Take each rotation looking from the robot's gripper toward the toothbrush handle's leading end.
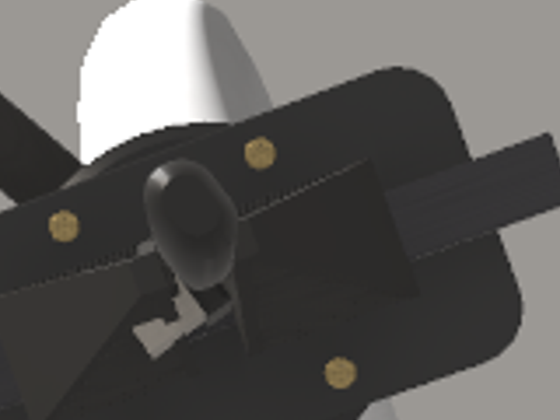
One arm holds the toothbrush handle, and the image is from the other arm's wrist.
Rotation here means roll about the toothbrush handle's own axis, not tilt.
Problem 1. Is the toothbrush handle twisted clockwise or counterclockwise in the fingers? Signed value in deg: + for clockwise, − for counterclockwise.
17
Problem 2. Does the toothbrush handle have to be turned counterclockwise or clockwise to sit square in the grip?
Counterclockwise
